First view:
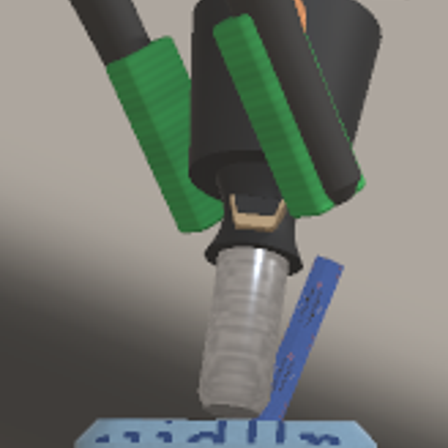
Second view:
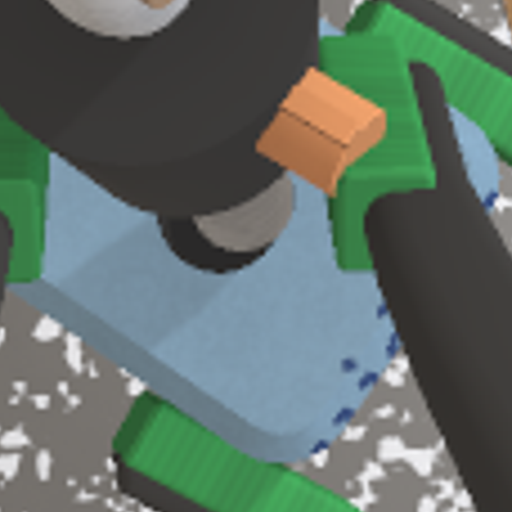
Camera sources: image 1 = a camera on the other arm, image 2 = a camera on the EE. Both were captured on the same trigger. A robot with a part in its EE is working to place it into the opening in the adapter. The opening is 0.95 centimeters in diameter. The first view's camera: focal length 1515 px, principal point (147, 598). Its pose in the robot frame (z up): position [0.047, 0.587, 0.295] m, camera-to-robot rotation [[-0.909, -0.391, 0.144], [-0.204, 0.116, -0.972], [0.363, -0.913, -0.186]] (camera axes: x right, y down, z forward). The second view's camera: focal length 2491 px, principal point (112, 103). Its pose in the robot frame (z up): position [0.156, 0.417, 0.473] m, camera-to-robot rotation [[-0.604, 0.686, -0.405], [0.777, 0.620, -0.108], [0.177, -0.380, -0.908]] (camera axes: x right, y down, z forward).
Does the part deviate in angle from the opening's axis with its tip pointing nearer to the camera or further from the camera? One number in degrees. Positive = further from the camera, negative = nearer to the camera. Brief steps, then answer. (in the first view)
If it were straight, the part would be seen about 90° from end-on
It's seen about 104° from end-on
Its rear end leans 104 - 90 = 14° further from the camera, so its tip points nearer to the camera
Answer: -14
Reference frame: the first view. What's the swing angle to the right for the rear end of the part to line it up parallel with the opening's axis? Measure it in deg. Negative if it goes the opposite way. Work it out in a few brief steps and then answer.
Tip at (231, 412)
20 mm back along its center line: (254, 249)
If it were straight, that would be at (234, 239)
The difference has a component of 21.0 px to the right
At about 8.49 px/mm, that's 21.0 / 8.49 = 2.5 mm
Its rear end leans asin(2.5 / 20) = 7° that way, so its tip points to the left
Answer: -7
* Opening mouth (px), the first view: (221, 420)
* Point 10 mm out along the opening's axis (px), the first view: (222, 335)
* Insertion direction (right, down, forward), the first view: [-0.01, 0.99, 0.12]
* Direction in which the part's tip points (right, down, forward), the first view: [-0.14, 0.98, -0.11]
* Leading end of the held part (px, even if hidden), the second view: (246, 207)
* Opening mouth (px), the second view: (219, 210)
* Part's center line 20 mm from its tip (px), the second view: (208, 130)
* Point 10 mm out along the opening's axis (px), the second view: (218, 201)
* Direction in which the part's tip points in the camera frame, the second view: [0.19, 0.32, 0.93]
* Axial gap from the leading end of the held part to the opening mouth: 1.0 mm
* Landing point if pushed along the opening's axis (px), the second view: (246, 208)
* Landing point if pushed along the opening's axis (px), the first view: (231, 420)
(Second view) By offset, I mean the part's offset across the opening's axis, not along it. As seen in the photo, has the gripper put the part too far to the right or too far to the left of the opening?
It has put it too far to the right.
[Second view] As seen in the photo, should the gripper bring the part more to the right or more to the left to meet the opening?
It should bring it more to the left.
